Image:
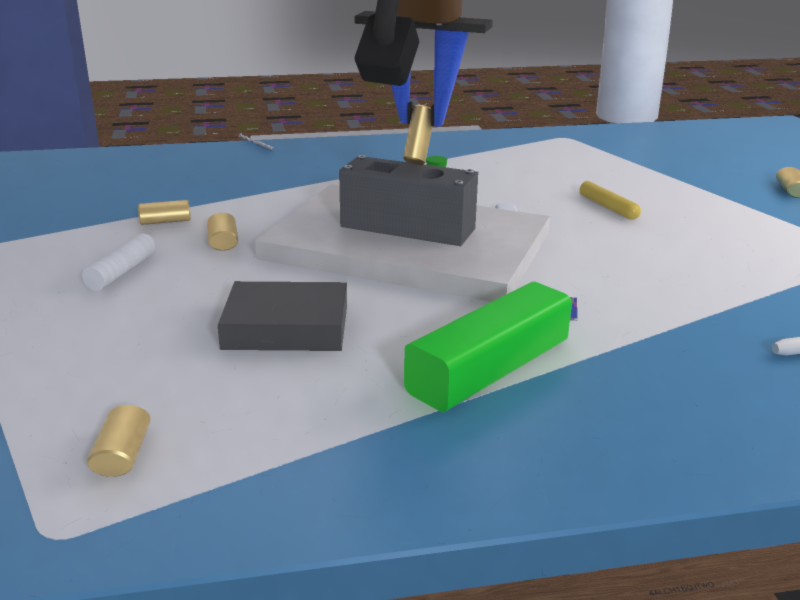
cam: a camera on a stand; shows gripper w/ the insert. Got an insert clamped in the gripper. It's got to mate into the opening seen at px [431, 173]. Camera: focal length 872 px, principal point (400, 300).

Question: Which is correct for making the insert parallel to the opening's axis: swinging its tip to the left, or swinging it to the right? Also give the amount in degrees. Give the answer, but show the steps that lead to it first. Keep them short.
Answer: Tip at (413, 161)
30 mm back along its center line: (421, 124)
If it were straight, that would be at (414, 124)
The difference has a component of 6.6 px to the right
At about 1.29 px/mm, that's 6.6 / 1.29 = 5.1 mm
Its upper end leans asin(5.1 / 30) = 10° that way, so its tip points to the left
Final answer: 10° right
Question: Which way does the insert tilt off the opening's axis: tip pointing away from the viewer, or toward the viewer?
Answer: toward
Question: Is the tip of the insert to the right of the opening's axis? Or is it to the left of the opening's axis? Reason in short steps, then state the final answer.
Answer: Tip at (413, 161), opening at (431, 173)
Gap along the axis ≈ 7.9 mm
Pushed straight in, it lands at (413, 171)
Its miss has a component of 18.2 px to the left
Scale that way ≈ 1.28 px/mm
Offset = 18.2 / 1.28 = 14.2 mm
Final answer: left
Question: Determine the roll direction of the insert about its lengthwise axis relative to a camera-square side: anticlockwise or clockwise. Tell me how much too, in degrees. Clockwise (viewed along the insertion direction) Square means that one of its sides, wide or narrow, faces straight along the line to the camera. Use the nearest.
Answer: 18° clockwise
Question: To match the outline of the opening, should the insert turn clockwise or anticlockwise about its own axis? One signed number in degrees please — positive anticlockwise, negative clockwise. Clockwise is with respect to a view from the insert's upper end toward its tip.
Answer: -2
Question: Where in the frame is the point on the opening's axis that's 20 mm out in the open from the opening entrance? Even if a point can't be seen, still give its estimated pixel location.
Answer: (432, 148)
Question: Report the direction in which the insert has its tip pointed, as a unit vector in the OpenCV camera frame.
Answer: [-0.19, 0.98, -0.03]
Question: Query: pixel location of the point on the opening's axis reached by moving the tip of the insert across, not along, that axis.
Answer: (432, 164)
